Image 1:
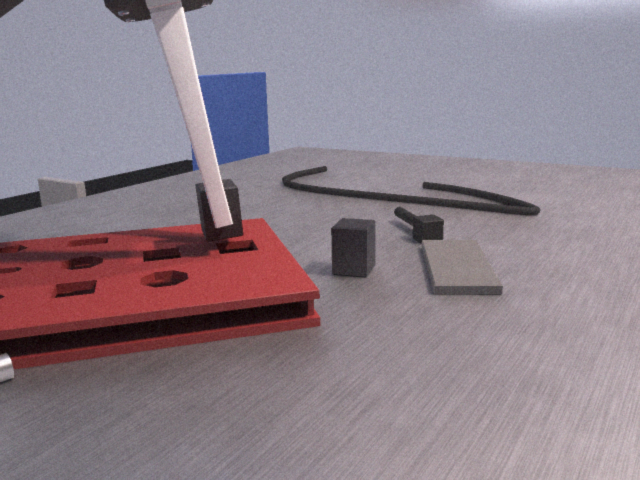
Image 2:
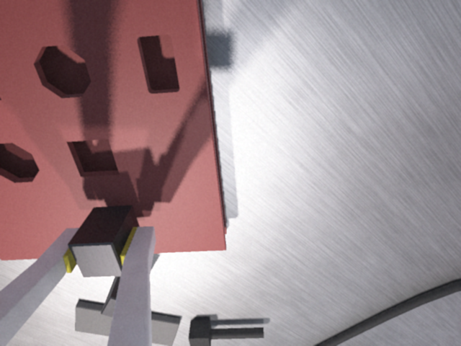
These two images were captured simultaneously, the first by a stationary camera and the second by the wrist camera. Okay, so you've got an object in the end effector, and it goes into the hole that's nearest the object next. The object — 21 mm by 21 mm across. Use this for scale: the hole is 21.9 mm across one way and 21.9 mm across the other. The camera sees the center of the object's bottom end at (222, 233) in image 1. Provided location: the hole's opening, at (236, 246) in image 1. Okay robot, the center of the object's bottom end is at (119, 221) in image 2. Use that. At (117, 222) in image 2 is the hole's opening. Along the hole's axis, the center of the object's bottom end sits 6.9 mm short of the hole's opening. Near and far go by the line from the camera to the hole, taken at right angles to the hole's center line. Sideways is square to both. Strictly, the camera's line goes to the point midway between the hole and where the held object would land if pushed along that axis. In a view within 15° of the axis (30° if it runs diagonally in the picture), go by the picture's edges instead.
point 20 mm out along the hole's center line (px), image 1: (234, 213)
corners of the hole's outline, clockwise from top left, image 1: (215, 243), (252, 239), (258, 250), (220, 254)
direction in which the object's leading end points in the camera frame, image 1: [0.07, 0.94, 0.34]
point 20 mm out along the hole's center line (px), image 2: (105, 249)
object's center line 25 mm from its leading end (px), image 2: (100, 255)
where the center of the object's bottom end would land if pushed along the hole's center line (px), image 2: (123, 212)
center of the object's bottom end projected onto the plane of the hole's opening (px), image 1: (223, 245)

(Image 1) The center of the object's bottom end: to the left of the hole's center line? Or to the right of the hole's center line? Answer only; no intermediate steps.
left

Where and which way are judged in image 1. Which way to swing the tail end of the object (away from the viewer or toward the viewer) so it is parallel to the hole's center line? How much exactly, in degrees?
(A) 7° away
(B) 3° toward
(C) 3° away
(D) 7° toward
C

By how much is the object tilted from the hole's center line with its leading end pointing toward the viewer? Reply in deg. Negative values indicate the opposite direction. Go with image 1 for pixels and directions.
-3

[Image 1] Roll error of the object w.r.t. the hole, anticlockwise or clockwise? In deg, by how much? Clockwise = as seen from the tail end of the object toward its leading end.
anticlockwise, 2°

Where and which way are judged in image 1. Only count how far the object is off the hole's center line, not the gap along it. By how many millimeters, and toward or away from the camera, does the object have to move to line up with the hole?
5 mm toward the camera.

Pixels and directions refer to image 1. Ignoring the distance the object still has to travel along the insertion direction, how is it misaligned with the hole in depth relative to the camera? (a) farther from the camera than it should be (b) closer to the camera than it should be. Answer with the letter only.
a

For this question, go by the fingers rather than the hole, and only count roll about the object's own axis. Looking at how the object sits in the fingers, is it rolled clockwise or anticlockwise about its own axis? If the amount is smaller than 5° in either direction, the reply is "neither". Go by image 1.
anticlockwise
